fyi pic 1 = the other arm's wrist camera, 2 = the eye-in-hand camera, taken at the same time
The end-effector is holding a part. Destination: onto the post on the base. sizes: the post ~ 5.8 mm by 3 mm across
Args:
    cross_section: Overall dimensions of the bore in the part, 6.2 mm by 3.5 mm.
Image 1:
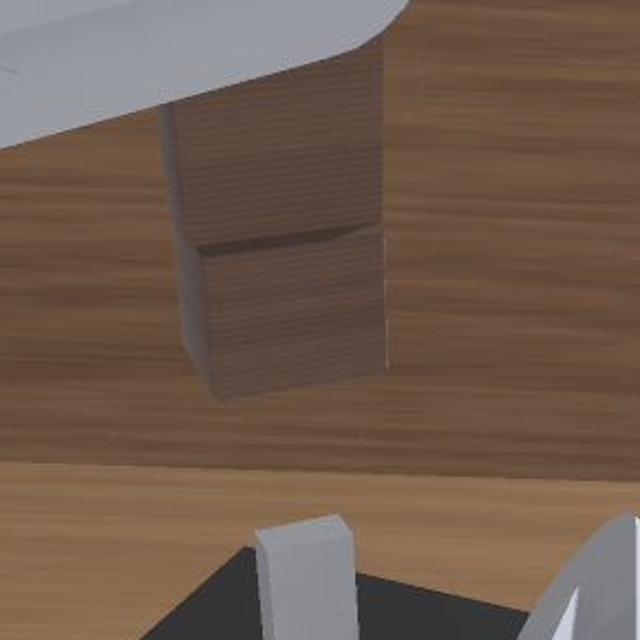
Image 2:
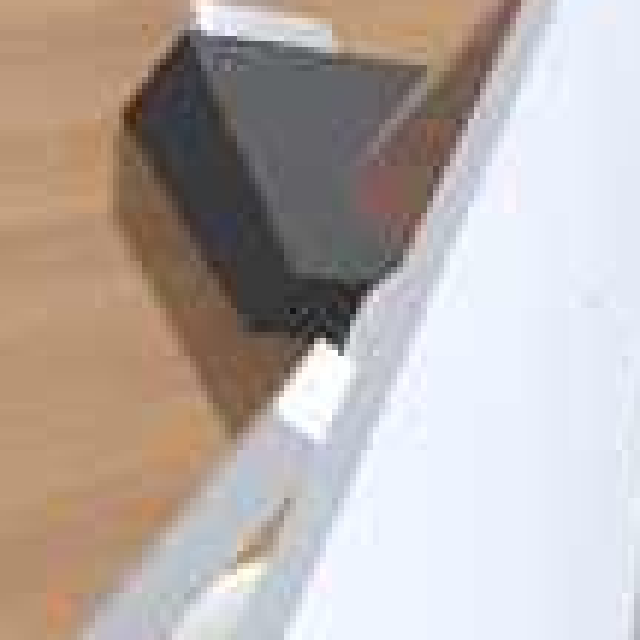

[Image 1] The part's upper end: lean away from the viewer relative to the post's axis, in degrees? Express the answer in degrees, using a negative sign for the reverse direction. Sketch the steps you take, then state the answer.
If it were straight, the part would be seen about 64° from end-on
It's seen about 62° from end-on
Its upper end leans 64 - 62 = 2° toward the viewer, so its bottom points away from the viewer
Answer: -2

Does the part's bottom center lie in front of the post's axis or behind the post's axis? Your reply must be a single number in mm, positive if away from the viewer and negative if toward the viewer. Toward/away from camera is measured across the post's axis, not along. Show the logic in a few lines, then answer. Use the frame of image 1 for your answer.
Image 1: bottom at (285, 359), post at (303, 533)
Image 2: bottom at (452, 196), post at (324, 393)
Let g be the gap along the axis, d the offset away from image 1's camera, and s the offset to the right in image 1
s ≈ -0.4 mm
In image 1 it looks 11.1 mm out along the axis: 0.86 g + 0.51 d = 11.1
In image 2 it looks -1.3 mm across the axis (right is positive): -0.98 d + 0.17 s = -1.3
Solving: g = 12.2 mm, d = 1.3 mm
Answer: 1.3

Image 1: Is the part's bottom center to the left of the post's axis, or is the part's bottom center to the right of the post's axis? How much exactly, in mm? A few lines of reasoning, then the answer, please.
Bottom at (285, 359), post at (303, 533)
Gap along the axis ≈ 12.2 mm
Pushed straight on, it lands at (297, 523)
Its miss has a component of 5.4 px to the left
Scale that way ≈ 15.44 px/mm
Offset = 5.4 / 15.44 = 0.3 mm
Answer: 0.3 mm left
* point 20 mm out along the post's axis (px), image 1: (283, 253)
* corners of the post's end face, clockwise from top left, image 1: (254, 531), (338, 513), (352, 534), (267, 553)
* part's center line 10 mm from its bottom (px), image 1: (276, 215)
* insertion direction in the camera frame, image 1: [-0.05, 0.88, 0.48]
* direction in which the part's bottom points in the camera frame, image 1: [-0.08, 0.85, 0.51]
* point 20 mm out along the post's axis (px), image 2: (577, 96)
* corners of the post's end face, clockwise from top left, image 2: (321, 338), (372, 378), (328, 450), (275, 409)
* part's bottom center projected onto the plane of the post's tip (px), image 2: (301, 375)
